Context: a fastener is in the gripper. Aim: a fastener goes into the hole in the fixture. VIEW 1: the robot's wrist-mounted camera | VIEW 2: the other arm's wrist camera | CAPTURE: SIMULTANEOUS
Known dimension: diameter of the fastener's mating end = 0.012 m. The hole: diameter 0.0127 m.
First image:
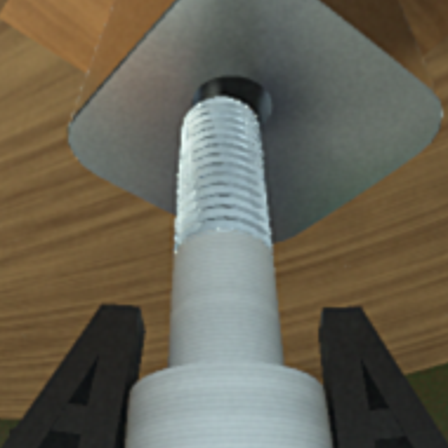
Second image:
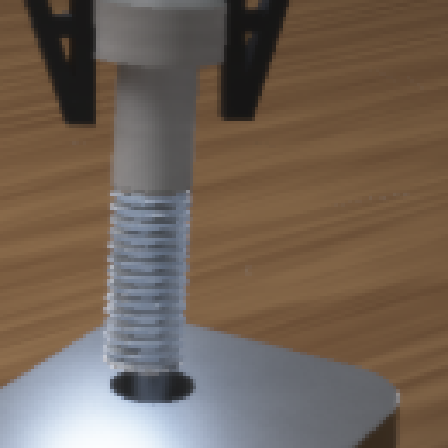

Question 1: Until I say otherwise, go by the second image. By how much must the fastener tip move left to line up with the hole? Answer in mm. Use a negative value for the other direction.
-1
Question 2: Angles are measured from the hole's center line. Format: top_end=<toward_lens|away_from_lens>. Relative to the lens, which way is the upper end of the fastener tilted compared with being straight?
top_end=away_from_lens
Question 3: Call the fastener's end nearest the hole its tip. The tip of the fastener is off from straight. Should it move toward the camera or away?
away
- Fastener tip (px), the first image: (221, 126)
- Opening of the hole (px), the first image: (231, 106)
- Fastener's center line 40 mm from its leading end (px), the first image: (225, 361)
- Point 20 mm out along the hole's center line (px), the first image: (228, 206)
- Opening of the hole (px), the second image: (152, 385)
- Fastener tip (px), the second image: (143, 362)
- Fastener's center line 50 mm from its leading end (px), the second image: (160, 22)
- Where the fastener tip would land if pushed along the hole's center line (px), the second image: (142, 387)
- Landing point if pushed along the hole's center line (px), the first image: (222, 109)
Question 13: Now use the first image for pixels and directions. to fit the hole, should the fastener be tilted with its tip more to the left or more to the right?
right
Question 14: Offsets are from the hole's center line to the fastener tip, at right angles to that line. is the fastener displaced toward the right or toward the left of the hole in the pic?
toward the left
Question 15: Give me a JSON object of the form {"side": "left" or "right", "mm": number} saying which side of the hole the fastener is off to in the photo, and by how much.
{"side": "left", "mm": 2}
